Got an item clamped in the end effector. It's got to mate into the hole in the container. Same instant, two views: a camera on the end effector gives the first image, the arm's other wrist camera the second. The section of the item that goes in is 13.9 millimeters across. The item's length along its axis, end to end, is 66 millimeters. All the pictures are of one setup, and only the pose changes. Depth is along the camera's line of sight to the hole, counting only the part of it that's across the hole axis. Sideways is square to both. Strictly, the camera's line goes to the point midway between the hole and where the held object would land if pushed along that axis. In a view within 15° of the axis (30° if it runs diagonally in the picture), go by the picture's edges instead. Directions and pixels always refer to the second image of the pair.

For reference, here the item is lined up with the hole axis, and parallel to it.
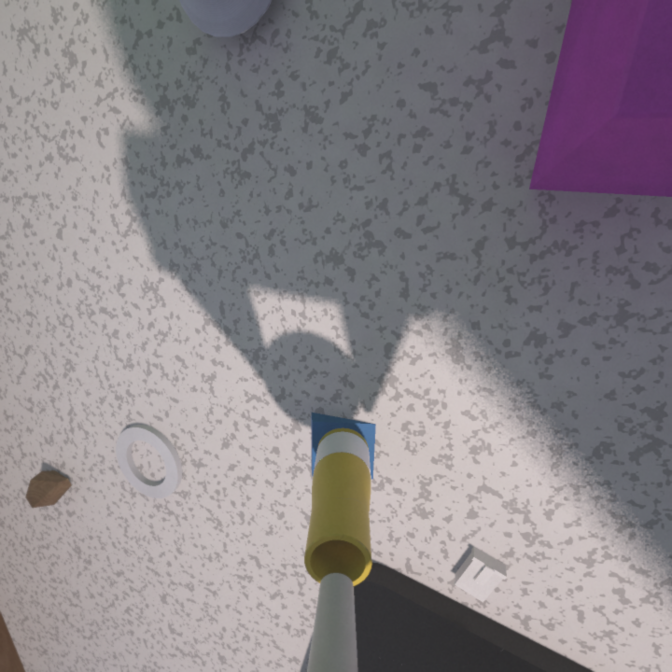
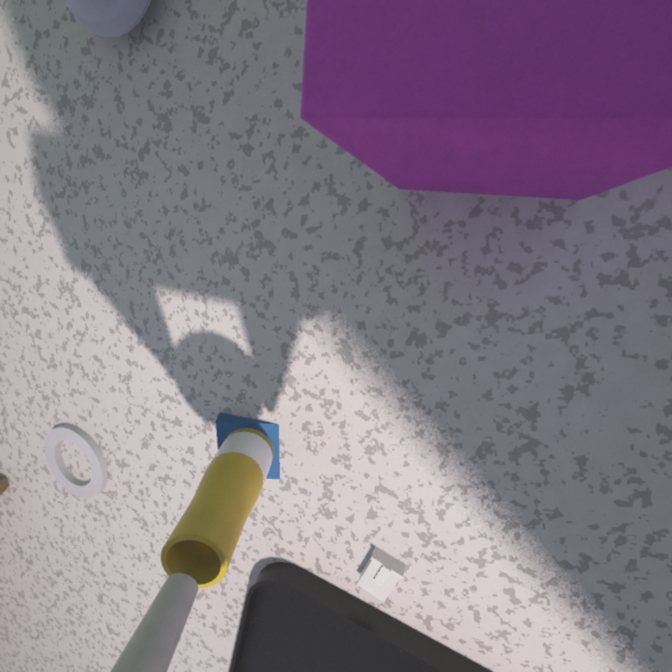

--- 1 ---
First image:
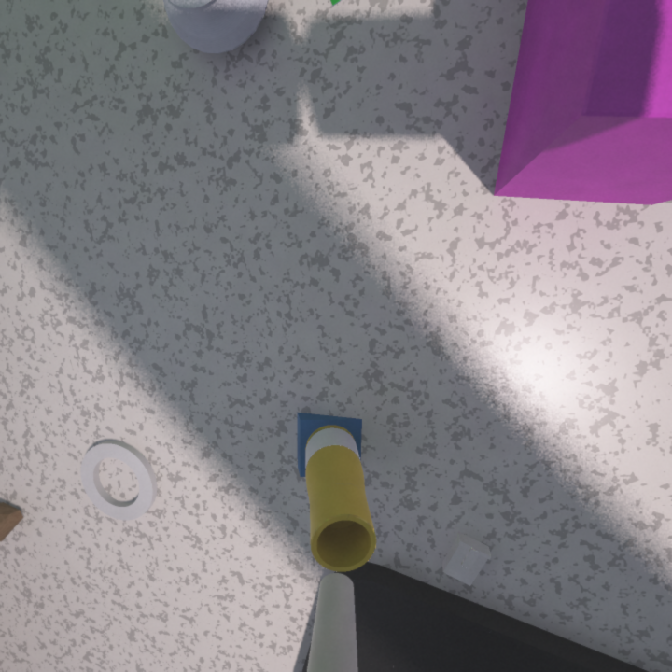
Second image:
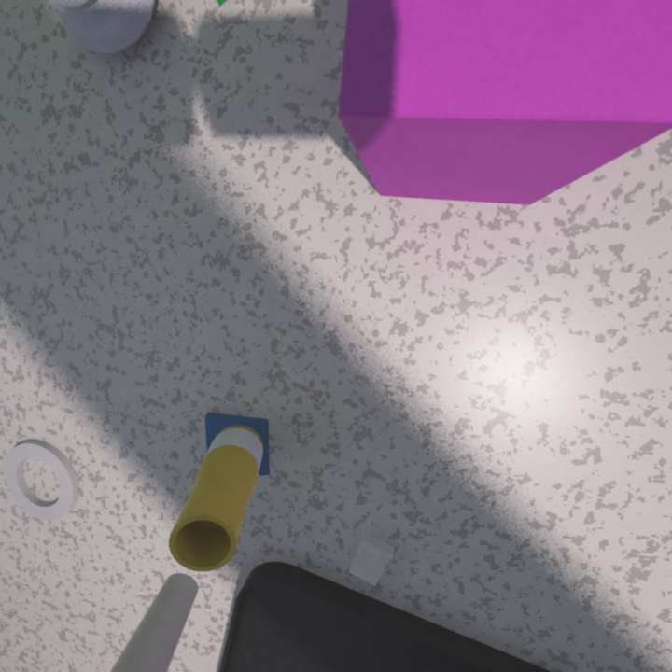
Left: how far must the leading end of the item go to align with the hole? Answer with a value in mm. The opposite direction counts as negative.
-1.6

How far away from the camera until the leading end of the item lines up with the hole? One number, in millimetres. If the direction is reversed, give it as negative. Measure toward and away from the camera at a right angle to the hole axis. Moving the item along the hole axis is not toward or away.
-5.8

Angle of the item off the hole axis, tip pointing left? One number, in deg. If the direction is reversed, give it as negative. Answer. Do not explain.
-5

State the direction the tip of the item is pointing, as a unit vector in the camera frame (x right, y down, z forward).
[0.05, -0.26, 0.96]

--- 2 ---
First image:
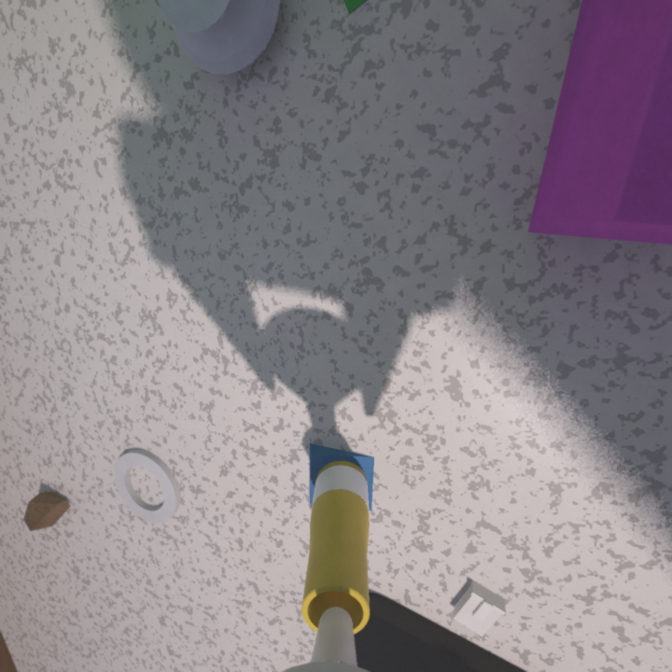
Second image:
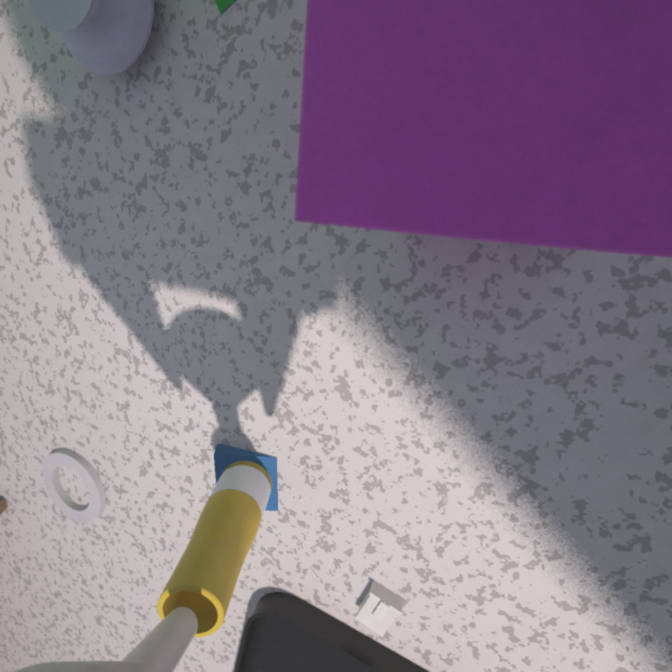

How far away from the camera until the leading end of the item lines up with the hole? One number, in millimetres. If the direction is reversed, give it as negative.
+3.6

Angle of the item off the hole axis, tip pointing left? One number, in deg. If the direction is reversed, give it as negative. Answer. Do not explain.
-10

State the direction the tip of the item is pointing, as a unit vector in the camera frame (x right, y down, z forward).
[0.03, 0.20, 0.98]
